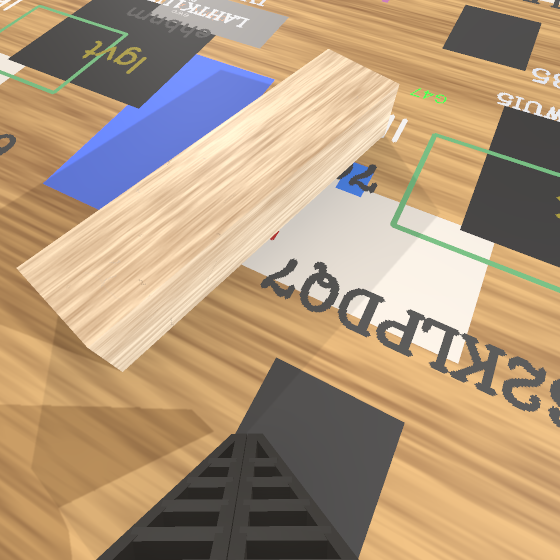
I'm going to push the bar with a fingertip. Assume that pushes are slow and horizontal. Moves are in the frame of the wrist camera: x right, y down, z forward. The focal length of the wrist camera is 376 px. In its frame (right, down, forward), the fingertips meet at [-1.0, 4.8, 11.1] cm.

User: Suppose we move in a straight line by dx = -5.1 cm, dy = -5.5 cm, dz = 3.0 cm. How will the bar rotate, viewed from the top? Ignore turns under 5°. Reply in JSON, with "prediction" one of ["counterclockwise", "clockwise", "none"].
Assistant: {"prediction": "clockwise"}
